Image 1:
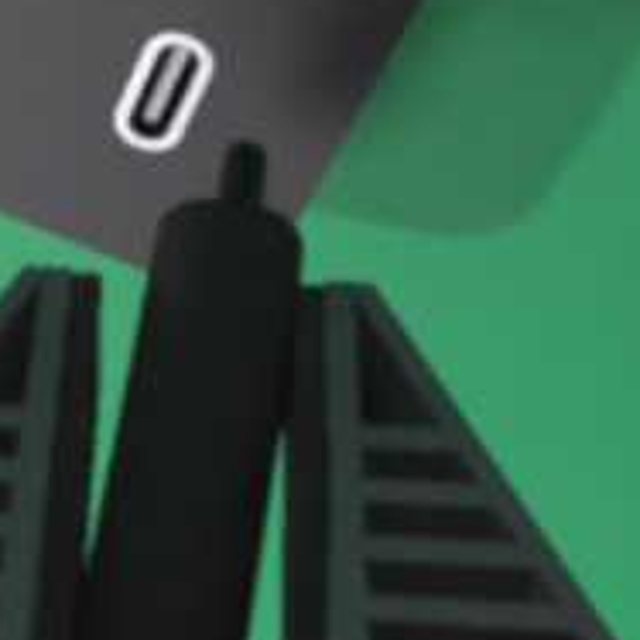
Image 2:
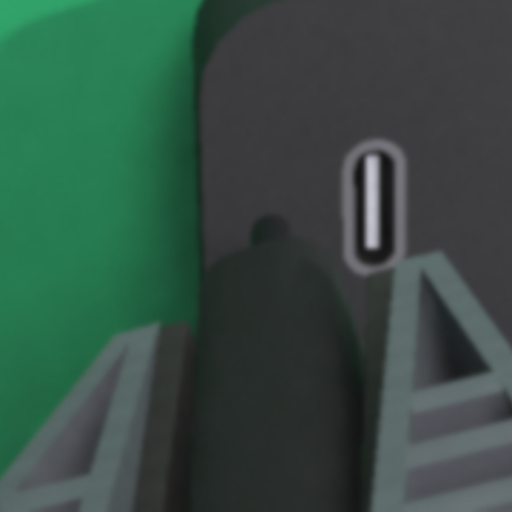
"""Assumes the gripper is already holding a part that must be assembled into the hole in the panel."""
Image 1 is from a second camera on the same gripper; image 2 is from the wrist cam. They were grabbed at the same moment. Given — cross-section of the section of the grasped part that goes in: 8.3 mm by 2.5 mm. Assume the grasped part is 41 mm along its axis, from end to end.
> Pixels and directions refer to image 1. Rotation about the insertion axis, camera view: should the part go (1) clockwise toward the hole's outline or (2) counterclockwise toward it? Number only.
1
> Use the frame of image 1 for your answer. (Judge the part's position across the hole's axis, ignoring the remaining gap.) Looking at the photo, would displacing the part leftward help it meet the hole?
Yes
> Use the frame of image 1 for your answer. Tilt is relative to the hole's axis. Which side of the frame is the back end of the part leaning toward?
Right
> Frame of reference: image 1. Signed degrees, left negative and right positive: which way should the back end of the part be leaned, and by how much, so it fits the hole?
-5°
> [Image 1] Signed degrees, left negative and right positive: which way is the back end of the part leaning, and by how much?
+5°
